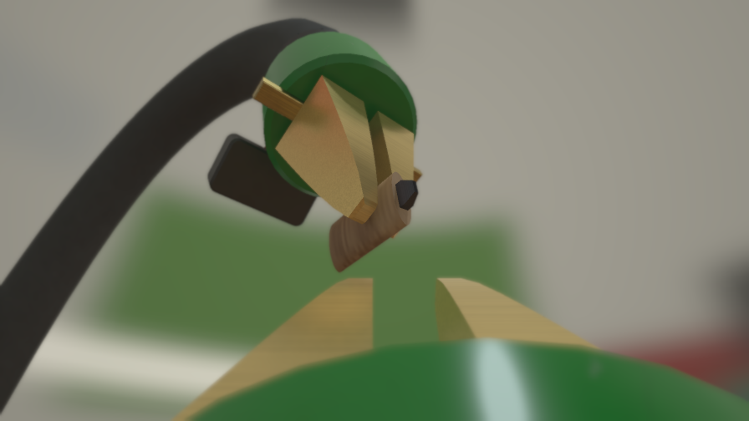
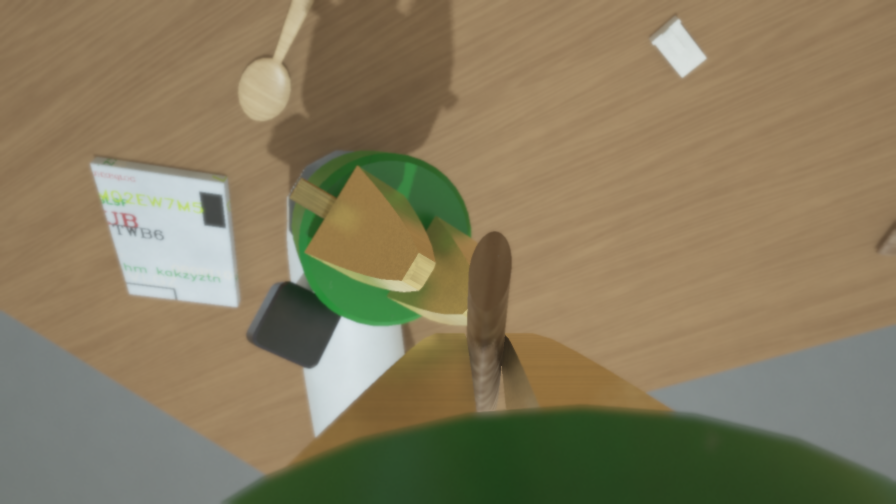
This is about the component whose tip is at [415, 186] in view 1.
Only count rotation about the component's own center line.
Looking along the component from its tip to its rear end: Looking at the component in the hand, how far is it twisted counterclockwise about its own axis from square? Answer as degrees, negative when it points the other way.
+9
